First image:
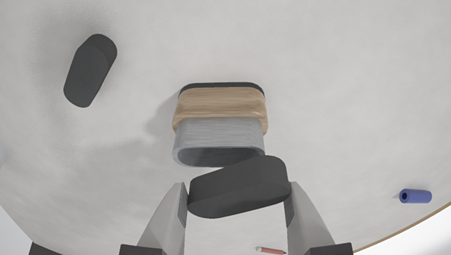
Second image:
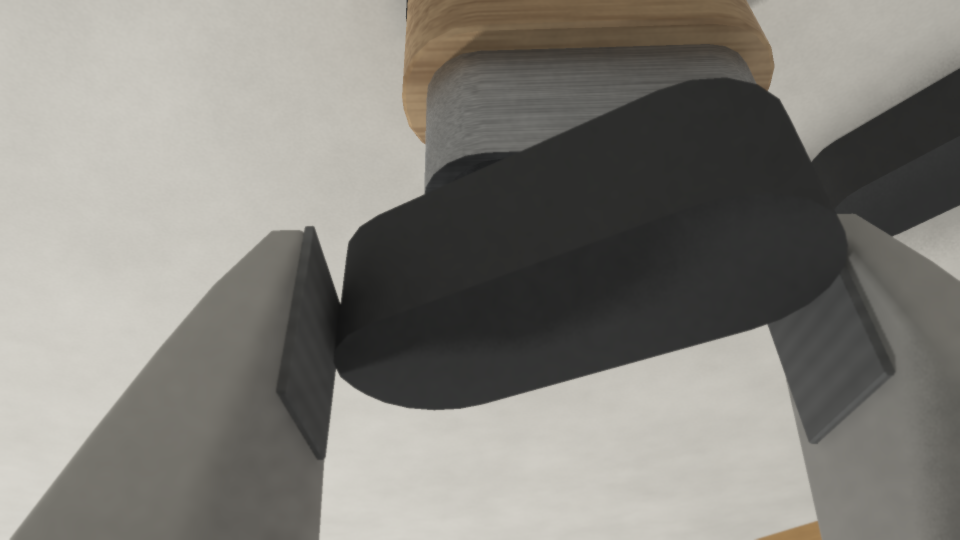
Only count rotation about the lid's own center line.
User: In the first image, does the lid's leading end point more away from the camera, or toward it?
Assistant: Away

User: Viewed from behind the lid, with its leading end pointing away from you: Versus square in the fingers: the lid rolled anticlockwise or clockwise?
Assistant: Anticlockwise

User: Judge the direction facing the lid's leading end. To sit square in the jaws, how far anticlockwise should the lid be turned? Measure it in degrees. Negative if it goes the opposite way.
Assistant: 30
